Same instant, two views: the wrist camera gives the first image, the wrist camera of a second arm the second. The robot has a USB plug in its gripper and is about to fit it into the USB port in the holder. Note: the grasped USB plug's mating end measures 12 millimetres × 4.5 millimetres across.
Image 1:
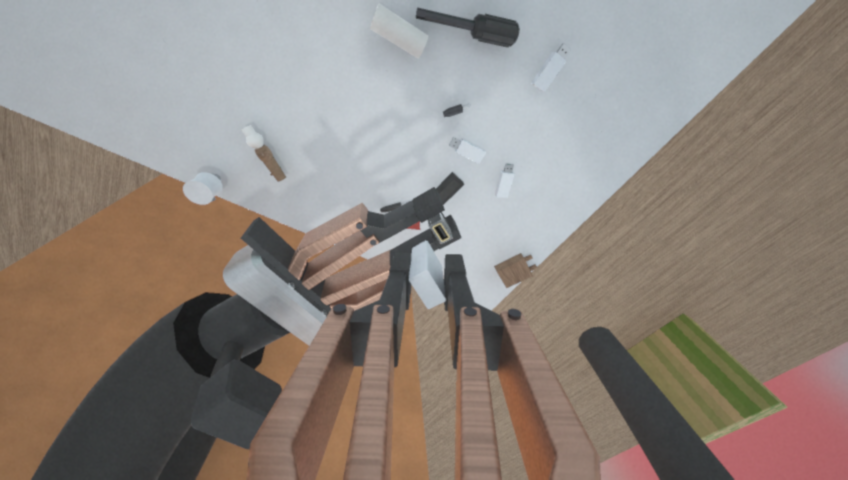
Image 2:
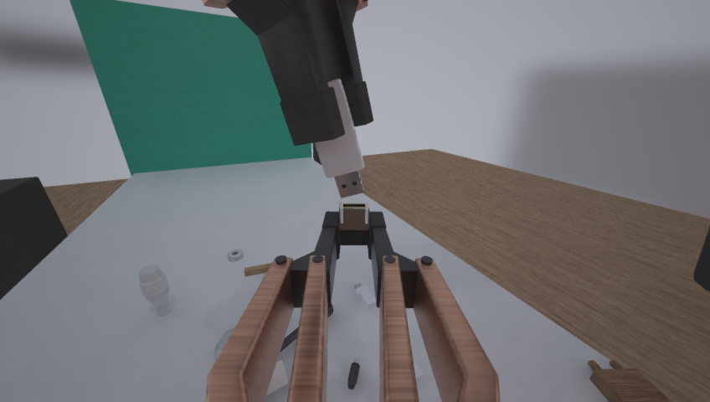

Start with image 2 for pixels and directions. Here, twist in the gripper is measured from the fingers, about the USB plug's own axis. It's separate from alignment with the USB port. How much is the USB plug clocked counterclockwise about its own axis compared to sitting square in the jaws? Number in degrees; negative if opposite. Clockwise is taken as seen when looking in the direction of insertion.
31
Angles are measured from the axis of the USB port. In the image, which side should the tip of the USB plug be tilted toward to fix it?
Left
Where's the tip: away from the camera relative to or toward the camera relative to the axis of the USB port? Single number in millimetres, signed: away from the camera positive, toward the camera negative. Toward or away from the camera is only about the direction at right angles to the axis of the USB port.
-11.3
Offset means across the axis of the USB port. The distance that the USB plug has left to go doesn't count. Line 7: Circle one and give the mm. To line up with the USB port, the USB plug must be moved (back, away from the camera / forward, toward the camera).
Back, away from the camera, 11.3 mm
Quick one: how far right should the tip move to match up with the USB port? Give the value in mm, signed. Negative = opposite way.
0.9
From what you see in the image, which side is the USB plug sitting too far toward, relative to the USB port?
The left
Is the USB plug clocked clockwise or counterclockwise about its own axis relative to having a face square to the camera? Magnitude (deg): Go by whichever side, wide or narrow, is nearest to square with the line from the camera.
clockwise, 7°
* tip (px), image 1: x=427, y=249
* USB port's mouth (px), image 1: x=441, y=232
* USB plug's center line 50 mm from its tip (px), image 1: x=427, y=289
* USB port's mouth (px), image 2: x=354, y=205
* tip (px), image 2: x=352, y=194
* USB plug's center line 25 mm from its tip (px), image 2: x=337, y=145
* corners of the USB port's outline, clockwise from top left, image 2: x=343, y=203, x=365, y=204, x=365, y=207, x=343, y=207
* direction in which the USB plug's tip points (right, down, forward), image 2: [0.27, 0.90, 0.34]
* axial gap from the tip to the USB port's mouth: 11.3 mm
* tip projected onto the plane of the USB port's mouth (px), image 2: x=352, y=214
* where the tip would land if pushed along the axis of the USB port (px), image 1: x=425, y=239
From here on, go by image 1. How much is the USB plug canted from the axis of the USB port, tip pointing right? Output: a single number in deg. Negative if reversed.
3
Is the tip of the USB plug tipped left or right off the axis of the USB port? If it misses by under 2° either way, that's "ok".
right
